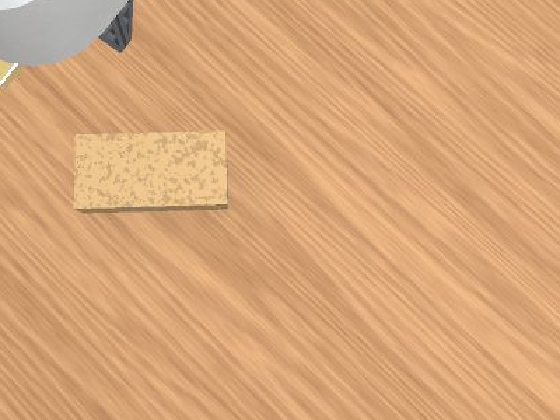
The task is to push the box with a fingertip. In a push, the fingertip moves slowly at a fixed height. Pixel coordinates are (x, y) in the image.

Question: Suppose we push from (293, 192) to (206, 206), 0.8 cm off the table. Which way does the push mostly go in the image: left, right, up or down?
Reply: left

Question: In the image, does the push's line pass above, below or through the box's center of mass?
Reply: Below it

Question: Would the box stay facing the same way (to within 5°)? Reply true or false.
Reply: false
